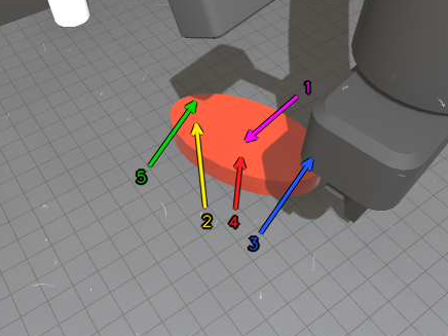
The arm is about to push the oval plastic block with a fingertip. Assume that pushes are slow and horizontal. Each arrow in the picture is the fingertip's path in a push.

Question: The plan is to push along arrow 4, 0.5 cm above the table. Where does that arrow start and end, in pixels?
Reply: From (235, 208) to (240, 159)

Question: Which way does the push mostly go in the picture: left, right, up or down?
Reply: up

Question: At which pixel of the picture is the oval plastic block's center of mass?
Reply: (243, 142)

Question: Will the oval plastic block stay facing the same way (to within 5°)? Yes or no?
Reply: Yes
